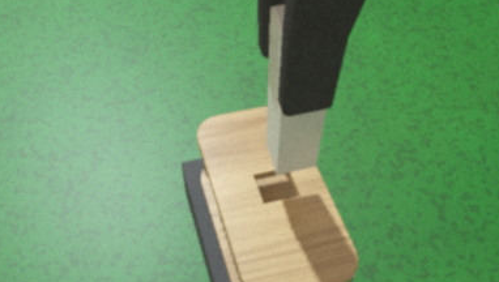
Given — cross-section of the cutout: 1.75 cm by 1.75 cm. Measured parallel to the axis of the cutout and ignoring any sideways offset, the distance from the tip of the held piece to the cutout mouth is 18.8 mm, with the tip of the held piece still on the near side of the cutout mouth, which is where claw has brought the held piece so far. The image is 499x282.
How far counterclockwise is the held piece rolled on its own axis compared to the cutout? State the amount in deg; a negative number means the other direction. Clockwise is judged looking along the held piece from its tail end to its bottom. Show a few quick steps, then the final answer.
Across its bottom, its midline runs from (273, 159) to (307, 152)
Matched to the cutout, that would run from (273, 160) to (307, 152)
So it's rolled about 2° clockwise
Answer: -2
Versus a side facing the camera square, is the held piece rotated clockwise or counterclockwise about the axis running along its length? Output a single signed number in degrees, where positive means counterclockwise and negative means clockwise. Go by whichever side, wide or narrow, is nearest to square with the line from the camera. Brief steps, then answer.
Across its bottom, its midline runs from (273, 159) to (307, 152)
Square to the camera, that would run from (273, 154) to (308, 157)
So it's rolled about 21° counterclockwise
Answer: 21
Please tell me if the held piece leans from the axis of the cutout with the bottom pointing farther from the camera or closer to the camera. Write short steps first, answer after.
Bottom at (290, 156)
20 mm back along its center line: (293, 126)
If it were straight, that would be at (295, 122)
The difference has a component of 3.5 px closer to the camera
At about 1.81 px/mm, that's 3.5 / 1.81 = 1.9 mm
Its tail end leans asin(1.9 / 20) = 5° that way, so its bottom points farther from the camera
Answer: farther
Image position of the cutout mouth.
(276, 185)
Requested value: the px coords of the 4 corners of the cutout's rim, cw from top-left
(252, 174), (288, 167), (300, 195), (263, 203)
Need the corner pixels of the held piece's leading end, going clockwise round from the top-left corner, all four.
(269, 146), (302, 139), (312, 166), (278, 174)
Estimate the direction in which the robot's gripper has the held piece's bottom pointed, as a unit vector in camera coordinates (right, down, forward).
[0.02, 0.46, 0.89]
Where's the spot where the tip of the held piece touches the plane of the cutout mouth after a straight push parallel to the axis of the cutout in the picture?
(286, 183)
